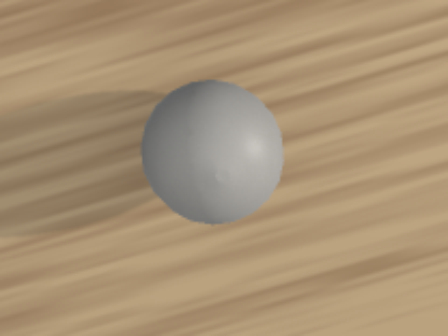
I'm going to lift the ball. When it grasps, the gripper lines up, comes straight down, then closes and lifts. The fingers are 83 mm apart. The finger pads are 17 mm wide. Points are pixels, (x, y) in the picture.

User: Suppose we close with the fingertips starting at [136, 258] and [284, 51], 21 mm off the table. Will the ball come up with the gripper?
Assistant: Yes
